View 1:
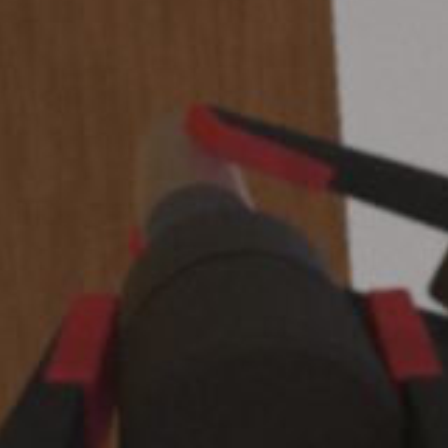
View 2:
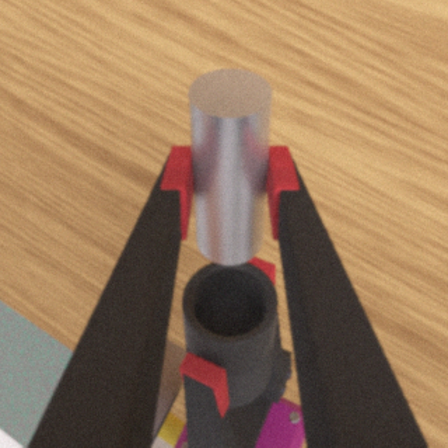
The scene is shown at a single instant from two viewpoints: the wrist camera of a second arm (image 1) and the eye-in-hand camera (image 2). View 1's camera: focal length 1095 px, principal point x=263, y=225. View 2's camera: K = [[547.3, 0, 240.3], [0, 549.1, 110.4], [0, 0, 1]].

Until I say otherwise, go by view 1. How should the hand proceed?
It's lined up and straight, so push it straight in.
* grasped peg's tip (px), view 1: x=201, y=241
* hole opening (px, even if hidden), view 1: x=229, y=313
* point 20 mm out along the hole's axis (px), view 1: x=217, y=264
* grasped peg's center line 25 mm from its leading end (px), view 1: x=191, y=197
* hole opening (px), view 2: x=230, y=298
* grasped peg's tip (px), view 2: x=229, y=237
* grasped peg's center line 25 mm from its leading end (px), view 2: x=230, y=176
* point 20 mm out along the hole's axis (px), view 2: x=230, y=260
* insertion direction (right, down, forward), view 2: [-0.02, 0.79, 0.62]
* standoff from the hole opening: 28.4 mm
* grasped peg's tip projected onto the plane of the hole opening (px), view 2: x=229, y=292
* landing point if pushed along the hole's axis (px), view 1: x=216, y=306

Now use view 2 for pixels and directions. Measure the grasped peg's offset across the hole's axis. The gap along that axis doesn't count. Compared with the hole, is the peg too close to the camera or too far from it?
Too far

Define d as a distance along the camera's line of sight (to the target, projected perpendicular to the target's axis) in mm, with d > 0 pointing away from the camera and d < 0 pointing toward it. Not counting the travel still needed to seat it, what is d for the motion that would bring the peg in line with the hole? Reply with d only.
-2.1
